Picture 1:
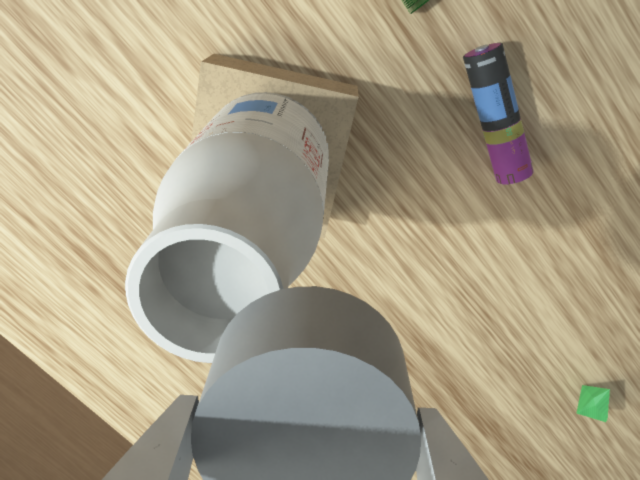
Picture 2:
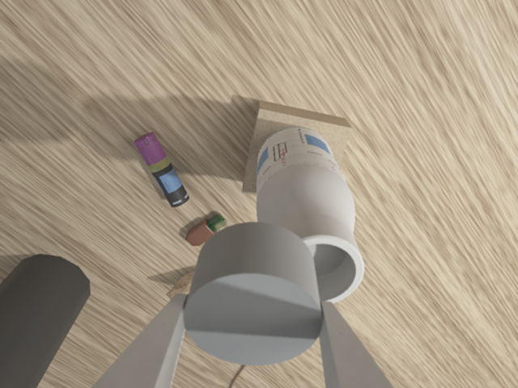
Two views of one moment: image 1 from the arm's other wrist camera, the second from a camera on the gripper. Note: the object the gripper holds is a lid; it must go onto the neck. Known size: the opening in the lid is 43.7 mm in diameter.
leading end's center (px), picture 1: (309, 371)
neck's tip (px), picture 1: (204, 299)
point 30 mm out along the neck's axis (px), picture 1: (174, 369)
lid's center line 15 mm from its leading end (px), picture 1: (307, 408)
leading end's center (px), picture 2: (255, 268)
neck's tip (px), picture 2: (318, 274)
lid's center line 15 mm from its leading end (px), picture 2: (254, 296)
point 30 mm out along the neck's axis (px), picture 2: (329, 325)
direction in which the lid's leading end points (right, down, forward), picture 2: [0.03, -0.53, 0.85]
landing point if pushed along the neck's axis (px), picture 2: (256, 251)
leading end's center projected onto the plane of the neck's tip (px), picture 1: (312, 343)
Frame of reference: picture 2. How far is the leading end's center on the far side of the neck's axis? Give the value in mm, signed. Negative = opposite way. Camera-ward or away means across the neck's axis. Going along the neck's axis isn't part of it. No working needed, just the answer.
-16.6
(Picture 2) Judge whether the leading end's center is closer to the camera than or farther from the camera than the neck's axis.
closer
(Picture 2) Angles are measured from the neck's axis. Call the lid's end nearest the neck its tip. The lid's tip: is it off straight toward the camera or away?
Toward, by 3.1°.
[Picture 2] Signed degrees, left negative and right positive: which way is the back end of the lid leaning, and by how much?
-1.8°
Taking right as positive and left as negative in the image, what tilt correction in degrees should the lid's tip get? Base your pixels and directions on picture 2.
-1.8°
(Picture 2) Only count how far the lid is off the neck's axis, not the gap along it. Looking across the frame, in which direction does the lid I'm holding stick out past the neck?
To the left.
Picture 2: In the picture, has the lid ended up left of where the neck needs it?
Yes
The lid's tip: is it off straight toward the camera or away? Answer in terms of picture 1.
Away, by 3.6°.
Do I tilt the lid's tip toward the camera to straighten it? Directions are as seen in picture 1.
Yes.
